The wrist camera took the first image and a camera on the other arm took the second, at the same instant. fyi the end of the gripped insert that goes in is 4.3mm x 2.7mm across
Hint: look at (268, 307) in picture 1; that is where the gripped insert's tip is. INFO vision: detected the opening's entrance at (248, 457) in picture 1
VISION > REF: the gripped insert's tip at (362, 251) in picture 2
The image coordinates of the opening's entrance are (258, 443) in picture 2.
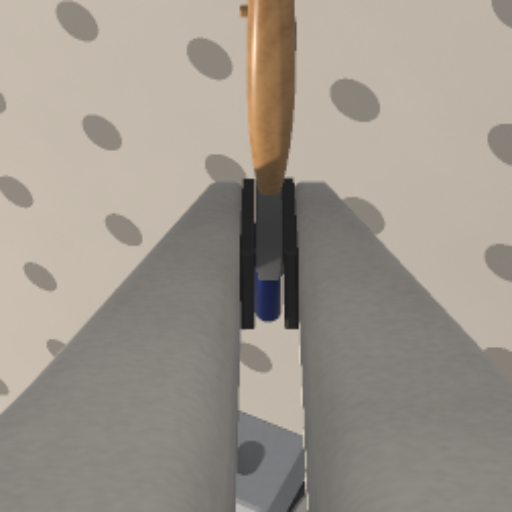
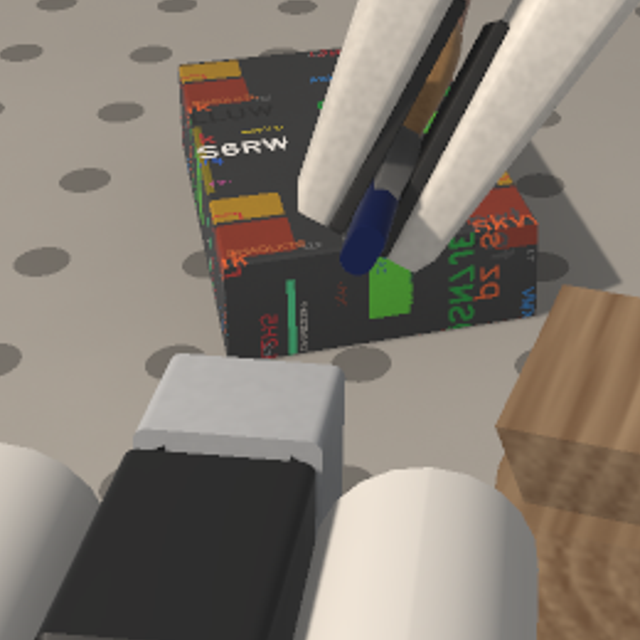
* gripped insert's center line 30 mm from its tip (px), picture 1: (270, 78)
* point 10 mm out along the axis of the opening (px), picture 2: (292, 348)
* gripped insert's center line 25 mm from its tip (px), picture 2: (404, 123)
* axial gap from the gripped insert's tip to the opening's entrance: 26 mm
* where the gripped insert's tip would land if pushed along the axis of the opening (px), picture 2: (292, 469)
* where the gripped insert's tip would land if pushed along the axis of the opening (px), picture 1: (269, 454)
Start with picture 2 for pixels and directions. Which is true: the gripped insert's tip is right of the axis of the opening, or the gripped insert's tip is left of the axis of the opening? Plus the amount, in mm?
right, 2 mm
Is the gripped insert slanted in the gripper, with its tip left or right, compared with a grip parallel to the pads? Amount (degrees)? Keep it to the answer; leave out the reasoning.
left, 1°
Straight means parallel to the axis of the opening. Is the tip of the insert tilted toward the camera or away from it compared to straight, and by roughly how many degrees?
Toward the camera, 2°
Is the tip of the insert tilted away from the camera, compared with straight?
No
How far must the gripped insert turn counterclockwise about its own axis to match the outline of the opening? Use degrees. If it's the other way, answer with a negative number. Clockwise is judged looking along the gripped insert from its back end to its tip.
-26
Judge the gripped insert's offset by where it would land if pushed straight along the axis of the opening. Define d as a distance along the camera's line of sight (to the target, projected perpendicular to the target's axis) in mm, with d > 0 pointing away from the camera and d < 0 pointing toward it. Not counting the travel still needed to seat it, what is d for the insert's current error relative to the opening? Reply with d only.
1
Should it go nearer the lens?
Yes
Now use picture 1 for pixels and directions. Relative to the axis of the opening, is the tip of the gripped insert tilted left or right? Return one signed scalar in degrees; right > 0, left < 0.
-1
